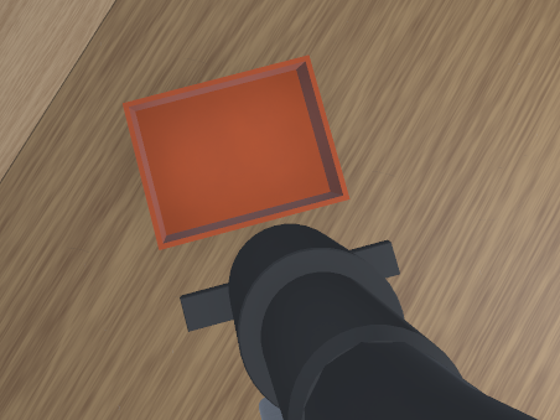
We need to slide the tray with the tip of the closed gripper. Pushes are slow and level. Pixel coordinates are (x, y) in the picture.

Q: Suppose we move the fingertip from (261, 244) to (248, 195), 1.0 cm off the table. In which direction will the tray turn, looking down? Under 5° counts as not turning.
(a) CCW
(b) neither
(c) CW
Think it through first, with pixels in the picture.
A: In the picture, it goes mostly up.
The center of mass is at (233, 151).
The push's line passes through the center of mass.
Pushing up, through the center of mass, slides it with almost no turn.
Answer: b
